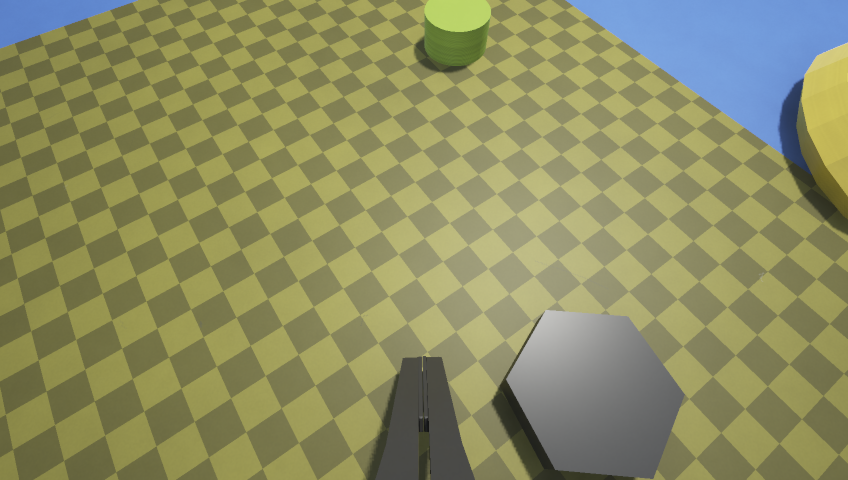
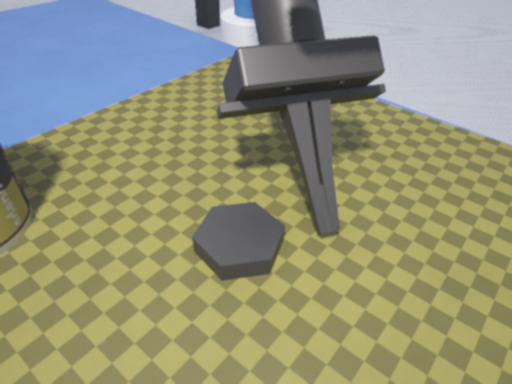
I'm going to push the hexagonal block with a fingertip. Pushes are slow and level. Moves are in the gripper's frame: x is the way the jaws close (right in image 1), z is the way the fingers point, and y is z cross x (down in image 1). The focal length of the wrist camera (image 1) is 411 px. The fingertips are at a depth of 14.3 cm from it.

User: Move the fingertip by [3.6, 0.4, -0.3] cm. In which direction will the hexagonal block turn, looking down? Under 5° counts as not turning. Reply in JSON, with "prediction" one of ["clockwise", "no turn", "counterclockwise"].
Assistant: {"prediction": "no turn"}

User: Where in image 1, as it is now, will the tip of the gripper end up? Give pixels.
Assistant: [528, 374]

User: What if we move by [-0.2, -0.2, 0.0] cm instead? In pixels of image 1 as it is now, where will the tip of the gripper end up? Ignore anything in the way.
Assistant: [415, 357]

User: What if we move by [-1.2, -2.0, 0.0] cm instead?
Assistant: [384, 310]
